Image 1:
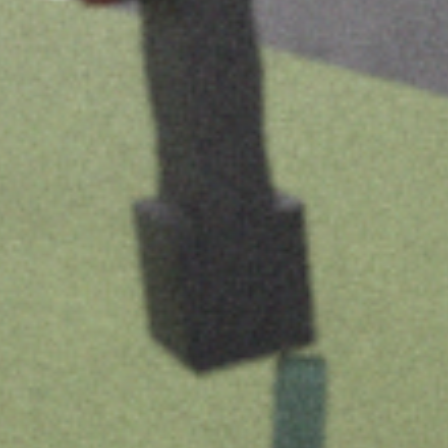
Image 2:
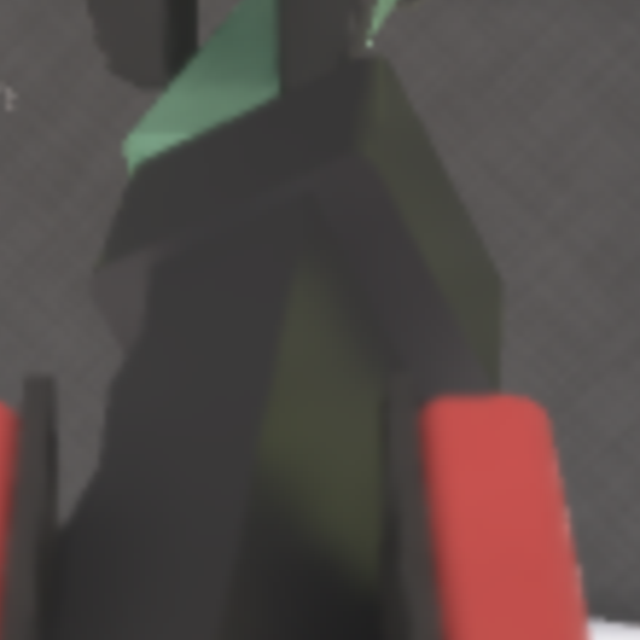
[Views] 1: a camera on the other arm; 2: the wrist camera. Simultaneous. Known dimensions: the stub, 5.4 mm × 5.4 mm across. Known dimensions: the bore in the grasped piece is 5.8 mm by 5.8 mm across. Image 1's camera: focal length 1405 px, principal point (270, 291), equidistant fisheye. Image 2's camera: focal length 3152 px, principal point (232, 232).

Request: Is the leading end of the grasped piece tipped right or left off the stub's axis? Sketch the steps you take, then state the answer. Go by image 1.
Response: Leading end at (231, 341)
30 mm back along its center line: (198, 45)
If it were straight, that would be at (240, 45)
The difference has a component of 42.0 px left
At about 10.61 px/mm, that's 42.0 / 10.61 = 4.0 mm
Its back end leans asin(4.0 / 30) = 8° that way, so its leading end points right
Answer: right
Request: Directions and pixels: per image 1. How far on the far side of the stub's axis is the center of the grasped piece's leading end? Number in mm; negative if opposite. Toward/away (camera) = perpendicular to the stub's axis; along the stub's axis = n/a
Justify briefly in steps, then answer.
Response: Image 1: leading end at (231, 341), stub at (302, 359)
Image 2: leading end at (318, 230), stub at (175, 197)
Let g be the gap along the axis, d the offset away from image 1's camera, and s the offset to the right in image 1
s ≈ -7.1 mm
In image 1 it looks 1.4 mm out along the axis: 0.92 g + 0.38 d + 0.01 s = 1.4
In image 2 it looks 6.3 mm across the axis (right is positive): 0.6 d - 0.8 s = 6.3
Solving: g = 1.2 mm, d = 1.0 mm
Answer: 1.0
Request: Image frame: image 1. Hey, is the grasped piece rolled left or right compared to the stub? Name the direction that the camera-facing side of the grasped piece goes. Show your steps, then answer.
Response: Across its leading end, its midline runs from (169, 357) to (292, 326)
Matched to the stub, that would run from (165, 346) to (298, 336)
So it's rolled about 26° right
Answer: right
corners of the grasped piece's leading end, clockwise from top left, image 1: (146, 337), (264, 308), (321, 345), (194, 379)
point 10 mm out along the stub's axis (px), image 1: (306, 265)
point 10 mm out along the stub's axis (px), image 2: (121, 269)
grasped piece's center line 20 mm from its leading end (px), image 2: (284, 397)
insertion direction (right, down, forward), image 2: [0.22, -0.33, 0.92]
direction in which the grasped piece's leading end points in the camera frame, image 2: [0.09, -0.34, 0.94]
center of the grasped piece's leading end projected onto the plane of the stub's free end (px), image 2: (323, 221)
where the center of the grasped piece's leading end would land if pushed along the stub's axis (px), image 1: (231, 353)
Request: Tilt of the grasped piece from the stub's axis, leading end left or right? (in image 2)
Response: left
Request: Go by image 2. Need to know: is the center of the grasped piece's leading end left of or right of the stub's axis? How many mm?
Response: 7.2 mm right
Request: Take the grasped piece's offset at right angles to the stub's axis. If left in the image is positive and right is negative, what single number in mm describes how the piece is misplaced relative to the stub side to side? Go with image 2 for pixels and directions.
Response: -7.2 mm
